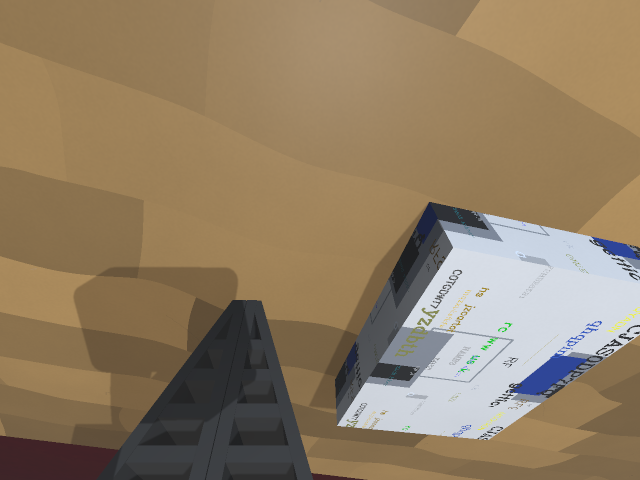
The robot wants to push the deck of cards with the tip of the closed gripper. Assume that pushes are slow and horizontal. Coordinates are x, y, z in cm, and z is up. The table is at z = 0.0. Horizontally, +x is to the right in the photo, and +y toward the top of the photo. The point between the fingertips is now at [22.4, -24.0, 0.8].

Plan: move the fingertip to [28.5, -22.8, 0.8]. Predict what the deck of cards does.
It slides, and turns clockwise by about 25° (seen from above).
